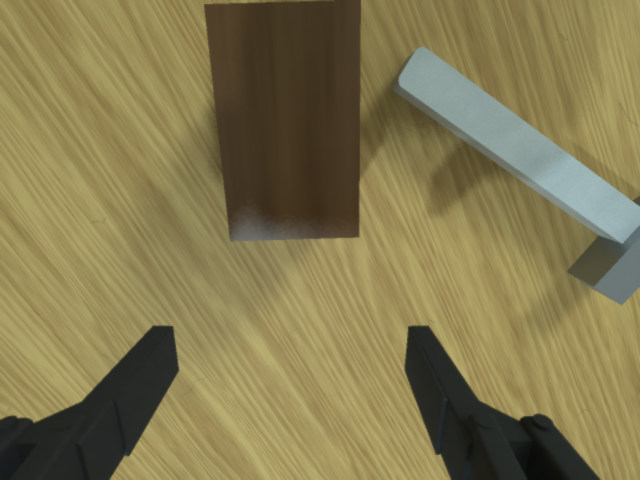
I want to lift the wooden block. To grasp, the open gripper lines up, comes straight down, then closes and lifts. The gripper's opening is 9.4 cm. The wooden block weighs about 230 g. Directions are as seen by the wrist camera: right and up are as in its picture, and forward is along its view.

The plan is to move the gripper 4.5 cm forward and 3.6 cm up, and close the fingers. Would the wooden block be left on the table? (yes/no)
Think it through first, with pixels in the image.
Open fingertips: (212, 255) and (385, 255)
Their height above the table: 4.4 cm
Way in: clear.
Between the pads: nothing. They close 0.7 cm to the side of it.
Answer: yes

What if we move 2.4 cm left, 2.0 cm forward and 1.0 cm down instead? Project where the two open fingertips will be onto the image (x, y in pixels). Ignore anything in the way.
(143, 356) and (344, 355)

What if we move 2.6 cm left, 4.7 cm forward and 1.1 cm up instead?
(164, 300) and (336, 300)

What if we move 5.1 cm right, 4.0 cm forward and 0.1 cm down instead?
(305, 326) and (483, 325)

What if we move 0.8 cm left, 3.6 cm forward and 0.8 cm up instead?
(190, 311) and (373, 311)
